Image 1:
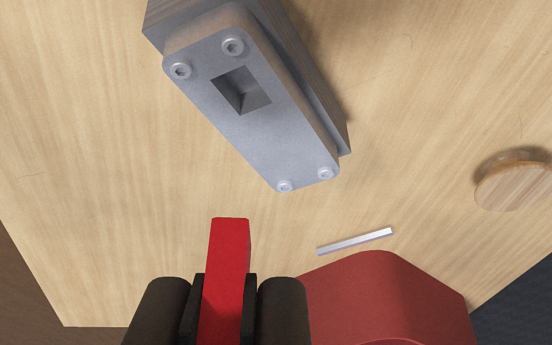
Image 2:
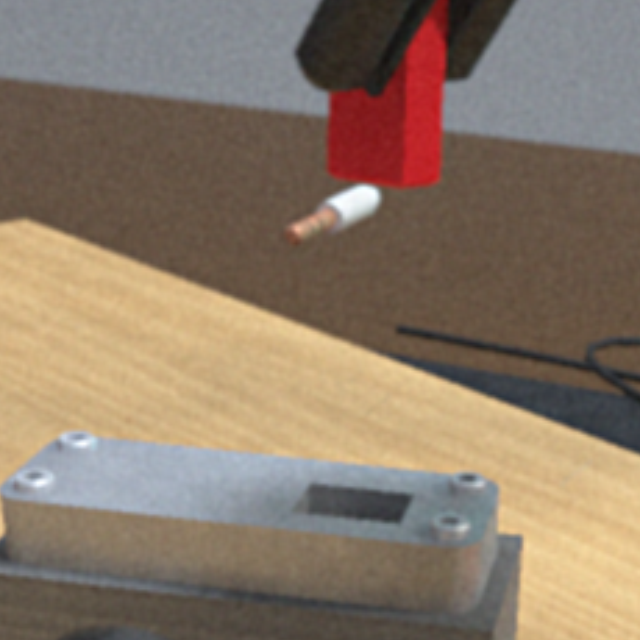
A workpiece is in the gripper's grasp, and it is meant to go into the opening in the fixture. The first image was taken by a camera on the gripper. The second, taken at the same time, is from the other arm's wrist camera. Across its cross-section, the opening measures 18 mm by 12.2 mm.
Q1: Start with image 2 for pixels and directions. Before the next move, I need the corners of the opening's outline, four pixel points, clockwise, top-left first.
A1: [310, 482], [414, 494], [400, 524], [290, 512]

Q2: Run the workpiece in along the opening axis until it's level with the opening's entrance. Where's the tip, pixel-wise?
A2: [379, 505]

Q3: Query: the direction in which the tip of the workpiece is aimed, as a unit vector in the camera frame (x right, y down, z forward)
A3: [-0.05, 0.90, 0.43]

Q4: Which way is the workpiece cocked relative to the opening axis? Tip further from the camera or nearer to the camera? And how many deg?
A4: Nearer, 5°

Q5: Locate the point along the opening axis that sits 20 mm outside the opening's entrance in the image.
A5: [354, 385]

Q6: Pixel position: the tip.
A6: [383, 182]

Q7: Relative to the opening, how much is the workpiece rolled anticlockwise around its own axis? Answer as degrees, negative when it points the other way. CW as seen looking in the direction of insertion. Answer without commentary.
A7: -27

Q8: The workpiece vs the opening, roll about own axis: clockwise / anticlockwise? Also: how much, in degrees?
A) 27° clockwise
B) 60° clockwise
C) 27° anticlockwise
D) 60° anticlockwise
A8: A

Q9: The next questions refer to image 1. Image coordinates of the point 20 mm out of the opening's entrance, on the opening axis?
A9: [242, 140]

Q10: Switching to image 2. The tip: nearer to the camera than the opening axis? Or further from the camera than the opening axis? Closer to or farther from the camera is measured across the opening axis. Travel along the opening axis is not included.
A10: Nearer

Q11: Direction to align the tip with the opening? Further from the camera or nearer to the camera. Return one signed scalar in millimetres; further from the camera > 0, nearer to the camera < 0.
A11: 0.7

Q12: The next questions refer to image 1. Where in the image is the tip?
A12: [232, 229]

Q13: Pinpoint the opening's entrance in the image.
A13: [242, 91]

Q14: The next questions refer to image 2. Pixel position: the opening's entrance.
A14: [353, 503]

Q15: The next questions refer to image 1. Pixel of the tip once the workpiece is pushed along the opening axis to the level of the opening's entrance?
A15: [234, 83]

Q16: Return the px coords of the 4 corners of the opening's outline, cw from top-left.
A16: [209, 80], [244, 64], [272, 102], [239, 115]

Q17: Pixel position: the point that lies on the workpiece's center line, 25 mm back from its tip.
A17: [222, 336]

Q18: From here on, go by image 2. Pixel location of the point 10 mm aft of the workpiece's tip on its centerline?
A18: [385, 108]

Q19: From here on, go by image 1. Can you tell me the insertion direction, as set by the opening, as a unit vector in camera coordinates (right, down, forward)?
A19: [-0.04, -0.80, 0.60]

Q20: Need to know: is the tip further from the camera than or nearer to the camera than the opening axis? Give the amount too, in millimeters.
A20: Nearer, 3.5 mm

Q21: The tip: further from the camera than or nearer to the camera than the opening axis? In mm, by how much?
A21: Nearer, 3.5 mm
